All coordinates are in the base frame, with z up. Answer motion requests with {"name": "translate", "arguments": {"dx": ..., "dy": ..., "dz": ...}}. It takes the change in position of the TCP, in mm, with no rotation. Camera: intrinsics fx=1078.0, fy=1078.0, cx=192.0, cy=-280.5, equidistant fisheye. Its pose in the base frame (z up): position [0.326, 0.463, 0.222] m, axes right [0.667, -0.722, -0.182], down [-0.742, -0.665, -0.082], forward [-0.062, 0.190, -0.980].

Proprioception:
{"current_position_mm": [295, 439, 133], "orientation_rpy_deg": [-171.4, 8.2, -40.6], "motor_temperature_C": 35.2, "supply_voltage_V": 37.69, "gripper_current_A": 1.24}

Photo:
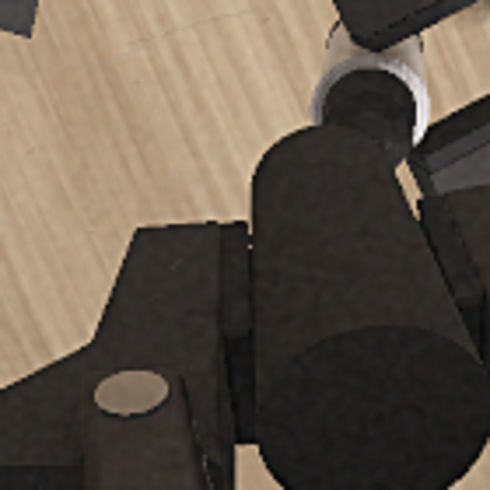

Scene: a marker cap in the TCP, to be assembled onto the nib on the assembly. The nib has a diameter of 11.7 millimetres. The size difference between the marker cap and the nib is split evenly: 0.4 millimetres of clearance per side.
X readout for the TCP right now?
295 mm
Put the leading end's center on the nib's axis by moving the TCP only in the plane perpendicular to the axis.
{"name": "translate", "arguments": {"dx": 3, "dy": -3, "dz": 0}}
